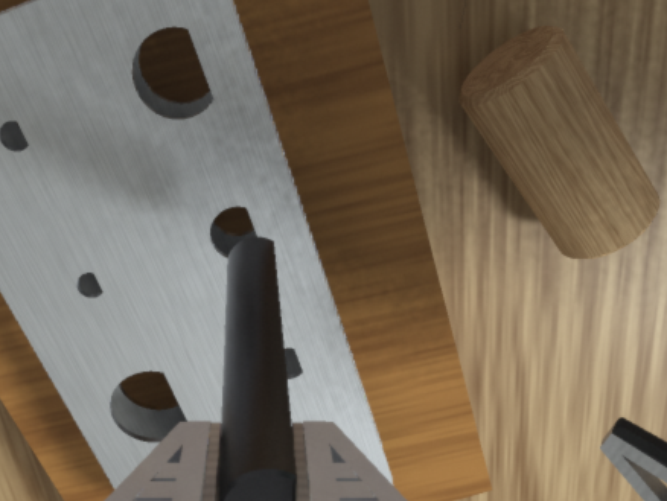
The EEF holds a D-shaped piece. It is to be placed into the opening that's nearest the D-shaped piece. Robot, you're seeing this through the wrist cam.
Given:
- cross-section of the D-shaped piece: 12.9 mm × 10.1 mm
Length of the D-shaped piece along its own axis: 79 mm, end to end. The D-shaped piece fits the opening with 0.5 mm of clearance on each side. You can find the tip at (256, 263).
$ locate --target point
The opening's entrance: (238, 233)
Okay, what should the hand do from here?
Turn the D-shaped piece 19° anticlockwise, as seen from its tail end. Shift the D-shaped piece 3.7 mm to the left and 1.3 mm further from the camera. Then guide it straight in.
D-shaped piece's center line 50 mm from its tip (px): (262, 387)
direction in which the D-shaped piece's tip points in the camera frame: [-0.02, -0.51, 0.86]
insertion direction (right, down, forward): [-0.05, -0.50, 0.86]
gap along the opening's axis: 22.3 mm
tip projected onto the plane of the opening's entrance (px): (252, 227)
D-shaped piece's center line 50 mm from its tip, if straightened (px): (270, 384)
